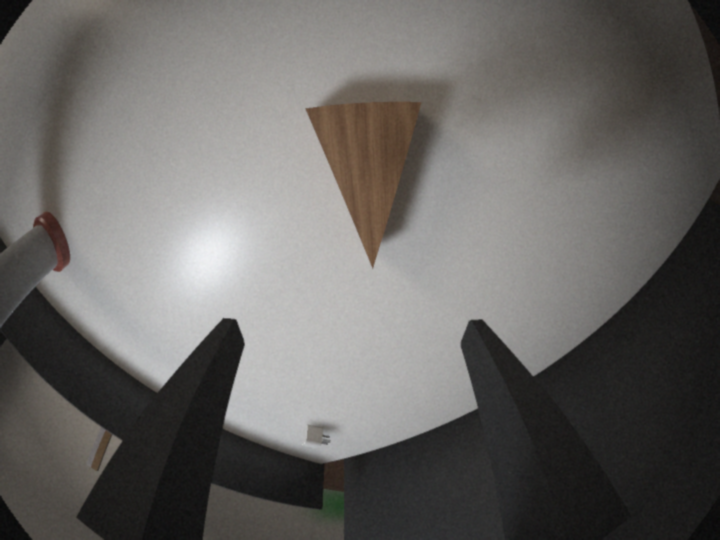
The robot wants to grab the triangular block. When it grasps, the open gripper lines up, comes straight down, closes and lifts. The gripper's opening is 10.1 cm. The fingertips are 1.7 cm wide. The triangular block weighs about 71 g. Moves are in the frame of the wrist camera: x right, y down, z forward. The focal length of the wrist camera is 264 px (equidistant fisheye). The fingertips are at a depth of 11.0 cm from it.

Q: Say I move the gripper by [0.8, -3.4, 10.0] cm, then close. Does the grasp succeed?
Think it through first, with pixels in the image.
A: Open fingertips: [303, 261] and [428, 262]
Their height above the table: 1.3 cm
Way in: clear.
The fingers overlap it by 1.8 cm from their tips.
Width at the pads: 0.3 cm
Once gripped, the pads press on it about 15° from head-on.
Weight: about 71 g
Center of mass: [366, 160], 7.4 cm horizontally from the middle of where it's gripped
The pads can hold that.
Answer: Yes.

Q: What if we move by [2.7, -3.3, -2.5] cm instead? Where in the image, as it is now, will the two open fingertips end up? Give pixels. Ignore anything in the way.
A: [278, 251] and [547, 256]

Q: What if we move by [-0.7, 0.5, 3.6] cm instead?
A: [257, 325] and [430, 327]

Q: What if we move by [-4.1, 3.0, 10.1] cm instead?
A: [250, 336] and [368, 340]

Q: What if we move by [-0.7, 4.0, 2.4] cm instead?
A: [253, 387] and [430, 389]
